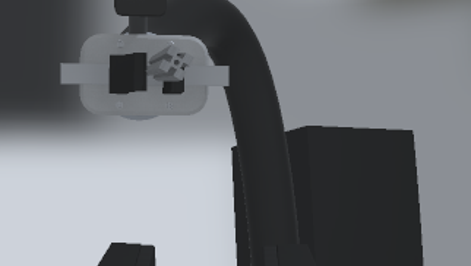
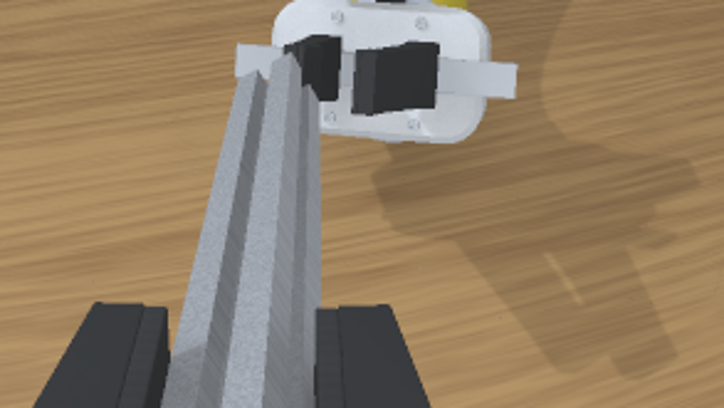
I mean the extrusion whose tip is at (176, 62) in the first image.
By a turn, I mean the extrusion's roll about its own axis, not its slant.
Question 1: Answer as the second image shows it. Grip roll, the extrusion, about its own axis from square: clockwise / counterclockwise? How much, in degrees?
28 degrees counterclockwise

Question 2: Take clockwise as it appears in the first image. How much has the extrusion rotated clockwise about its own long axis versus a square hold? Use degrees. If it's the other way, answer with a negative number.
28

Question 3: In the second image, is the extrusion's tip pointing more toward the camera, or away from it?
away

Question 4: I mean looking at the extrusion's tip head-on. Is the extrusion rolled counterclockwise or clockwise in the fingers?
clockwise
